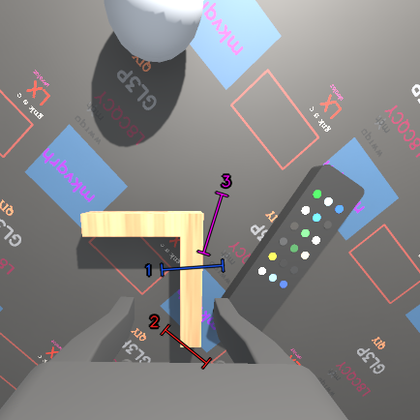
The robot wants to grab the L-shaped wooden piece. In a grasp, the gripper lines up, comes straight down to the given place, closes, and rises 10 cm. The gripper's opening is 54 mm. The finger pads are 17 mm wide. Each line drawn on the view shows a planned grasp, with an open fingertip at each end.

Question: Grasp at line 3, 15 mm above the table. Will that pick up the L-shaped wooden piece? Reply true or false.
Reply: false
